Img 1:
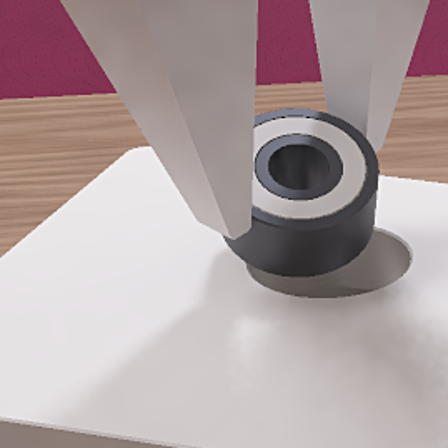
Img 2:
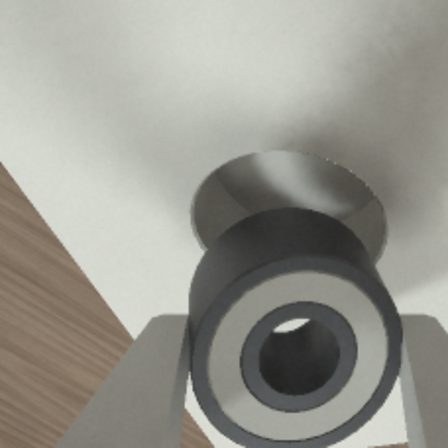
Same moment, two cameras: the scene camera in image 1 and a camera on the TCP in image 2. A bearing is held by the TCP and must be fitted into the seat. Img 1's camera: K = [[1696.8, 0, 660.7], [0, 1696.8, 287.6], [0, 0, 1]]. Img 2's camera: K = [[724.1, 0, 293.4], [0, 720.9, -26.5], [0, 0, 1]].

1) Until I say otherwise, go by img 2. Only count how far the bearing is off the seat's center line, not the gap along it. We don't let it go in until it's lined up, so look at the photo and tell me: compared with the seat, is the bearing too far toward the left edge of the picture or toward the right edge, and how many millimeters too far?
Toward the right edge, 1 mm
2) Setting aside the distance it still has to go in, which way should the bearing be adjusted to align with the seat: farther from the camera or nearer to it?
Nearer
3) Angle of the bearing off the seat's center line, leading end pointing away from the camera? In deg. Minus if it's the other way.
23
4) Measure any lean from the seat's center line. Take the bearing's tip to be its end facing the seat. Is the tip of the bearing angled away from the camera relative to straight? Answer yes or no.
yes
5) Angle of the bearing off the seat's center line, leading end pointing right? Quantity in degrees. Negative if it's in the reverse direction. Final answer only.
-13
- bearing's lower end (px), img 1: (297, 215)
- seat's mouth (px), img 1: (330, 258)
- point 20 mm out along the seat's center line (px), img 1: (323, 142)
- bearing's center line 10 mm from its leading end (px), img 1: (298, 175)
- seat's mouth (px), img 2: (287, 227)
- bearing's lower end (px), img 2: (284, 297)
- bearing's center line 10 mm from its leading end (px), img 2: (296, 346)
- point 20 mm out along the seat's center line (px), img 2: (266, 371)
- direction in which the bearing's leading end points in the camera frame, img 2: [-0.16, -0.12, 0.98]
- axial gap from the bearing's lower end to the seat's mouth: 6 mm
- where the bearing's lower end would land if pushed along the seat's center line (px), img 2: (289, 262)
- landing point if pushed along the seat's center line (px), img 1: (299, 246)
